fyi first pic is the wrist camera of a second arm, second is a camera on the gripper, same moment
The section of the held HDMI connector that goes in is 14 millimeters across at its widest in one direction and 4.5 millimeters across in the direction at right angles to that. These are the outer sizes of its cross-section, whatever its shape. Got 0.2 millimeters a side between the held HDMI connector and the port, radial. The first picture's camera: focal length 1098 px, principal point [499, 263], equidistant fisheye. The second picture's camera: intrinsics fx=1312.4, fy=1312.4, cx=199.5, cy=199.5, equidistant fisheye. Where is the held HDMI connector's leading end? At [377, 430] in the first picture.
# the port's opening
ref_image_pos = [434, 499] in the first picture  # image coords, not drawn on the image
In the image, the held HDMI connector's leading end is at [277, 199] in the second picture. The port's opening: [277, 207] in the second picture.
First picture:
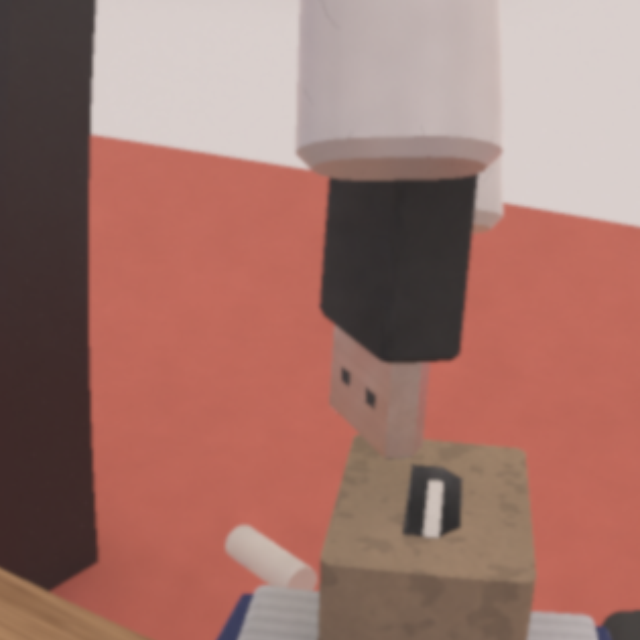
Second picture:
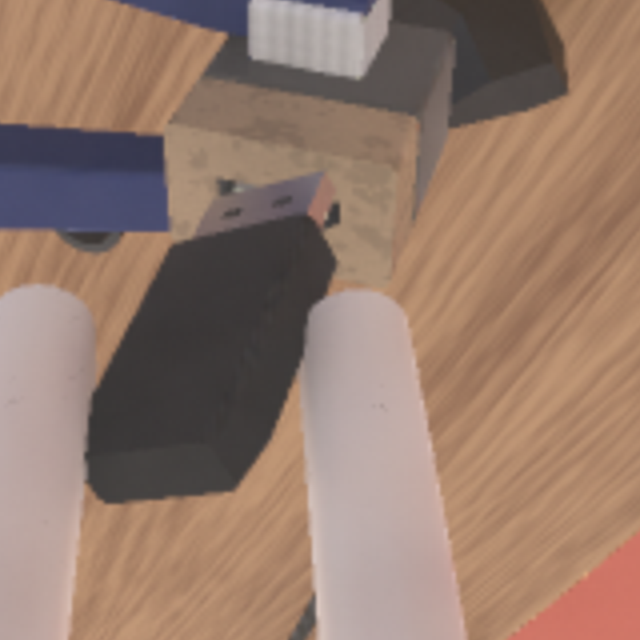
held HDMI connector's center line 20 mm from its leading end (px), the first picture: [395, 213]

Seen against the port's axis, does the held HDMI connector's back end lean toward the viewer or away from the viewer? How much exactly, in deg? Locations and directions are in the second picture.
toward, 1°
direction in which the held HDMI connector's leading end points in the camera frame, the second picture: [0.31, -0.60, 0.74]
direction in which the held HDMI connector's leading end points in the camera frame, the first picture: [-0.10, 0.98, 0.19]

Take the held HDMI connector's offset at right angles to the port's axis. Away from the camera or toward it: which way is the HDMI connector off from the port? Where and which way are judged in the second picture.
toward

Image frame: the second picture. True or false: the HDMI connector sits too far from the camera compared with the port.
False

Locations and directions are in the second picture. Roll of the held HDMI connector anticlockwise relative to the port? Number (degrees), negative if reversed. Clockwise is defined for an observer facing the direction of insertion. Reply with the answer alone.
27

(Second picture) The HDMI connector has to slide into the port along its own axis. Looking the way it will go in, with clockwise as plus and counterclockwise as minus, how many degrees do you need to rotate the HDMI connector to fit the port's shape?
+27°
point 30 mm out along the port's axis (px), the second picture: [177, 391]

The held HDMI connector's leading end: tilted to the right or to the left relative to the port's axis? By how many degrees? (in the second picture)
left, 3°
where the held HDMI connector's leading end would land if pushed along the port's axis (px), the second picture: [293, 170]
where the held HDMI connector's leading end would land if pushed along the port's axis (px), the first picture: [374, 484]
